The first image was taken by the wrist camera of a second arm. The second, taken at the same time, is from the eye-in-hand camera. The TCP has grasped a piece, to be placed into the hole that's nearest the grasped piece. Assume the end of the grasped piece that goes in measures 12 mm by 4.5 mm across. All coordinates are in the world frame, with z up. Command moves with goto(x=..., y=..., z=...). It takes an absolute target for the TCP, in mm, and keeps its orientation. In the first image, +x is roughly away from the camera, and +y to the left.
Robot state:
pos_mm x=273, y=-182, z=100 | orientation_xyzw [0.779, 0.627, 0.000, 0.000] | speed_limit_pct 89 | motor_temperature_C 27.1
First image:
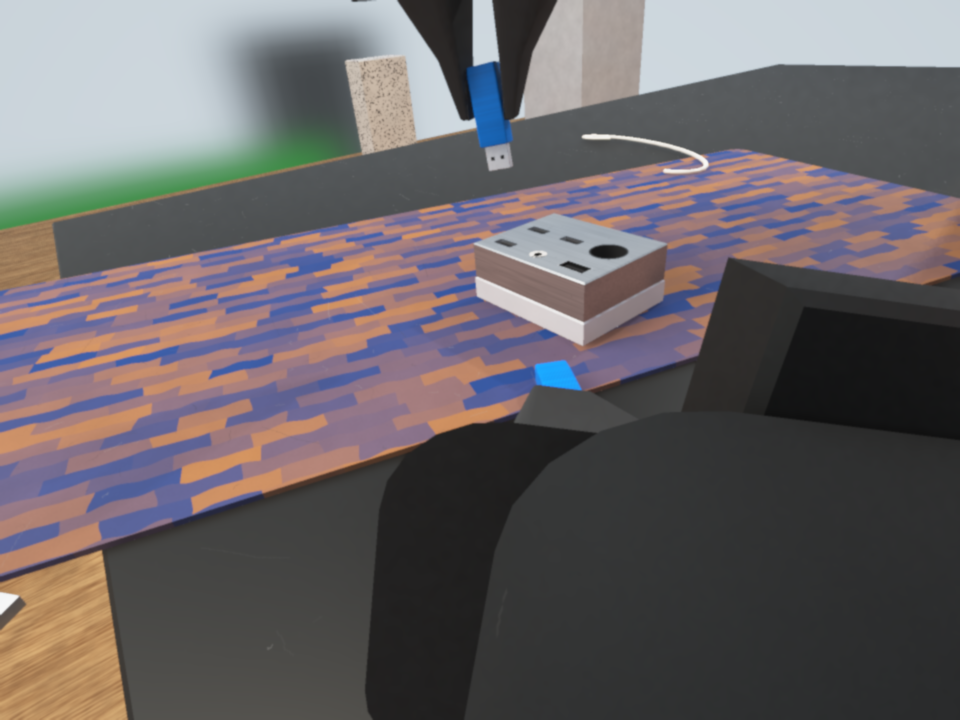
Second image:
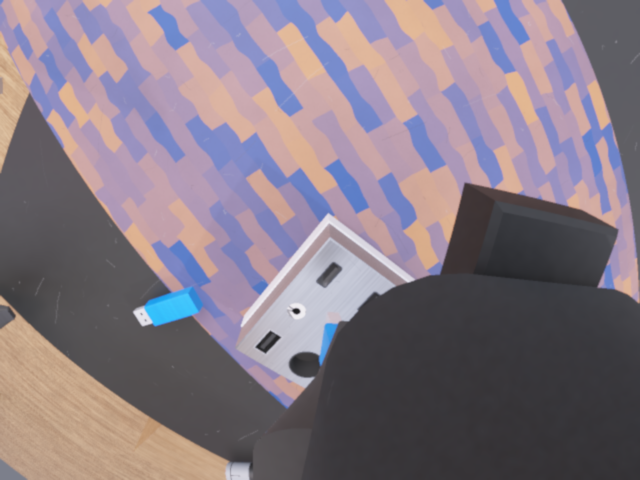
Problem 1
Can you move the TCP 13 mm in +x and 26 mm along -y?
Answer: goto(x=286, y=-208, z=100)
